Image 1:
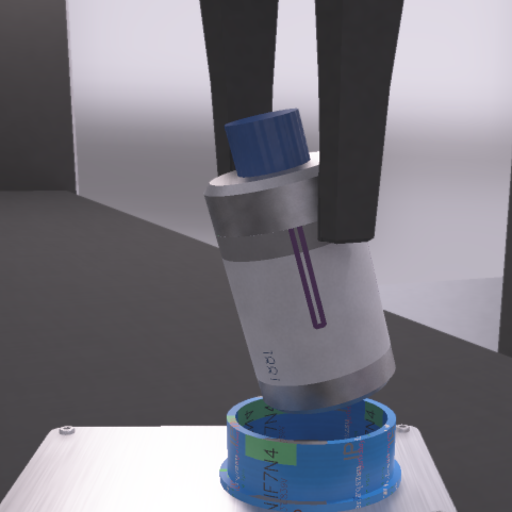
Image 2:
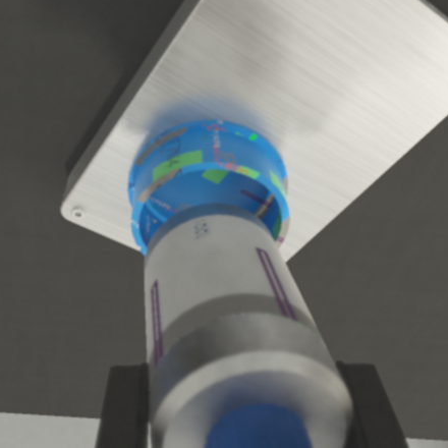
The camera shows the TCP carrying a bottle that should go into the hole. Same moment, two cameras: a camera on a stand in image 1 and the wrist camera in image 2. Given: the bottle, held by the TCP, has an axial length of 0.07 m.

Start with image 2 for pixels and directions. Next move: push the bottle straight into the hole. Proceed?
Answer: No. Tilt the bottle's back end 5.8 degrees left and 14.3 degrees to the far side, pivoting on its leading end. Shift the bottle 6 mm to the near side. Then guide it straight in.
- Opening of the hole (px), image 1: (312, 415)
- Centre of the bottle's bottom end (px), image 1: (330, 387)
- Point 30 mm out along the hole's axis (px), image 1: (313, 302)
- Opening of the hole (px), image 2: (210, 226)
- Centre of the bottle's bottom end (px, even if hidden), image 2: (209, 258)
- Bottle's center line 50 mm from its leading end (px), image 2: (246, 404)
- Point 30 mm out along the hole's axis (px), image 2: (216, 315)
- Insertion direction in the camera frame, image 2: [-0.02, -0.60, 0.80]
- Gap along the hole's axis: 7 mm
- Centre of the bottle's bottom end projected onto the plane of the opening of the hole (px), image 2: (208, 240)
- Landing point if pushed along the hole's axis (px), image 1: (330, 412)
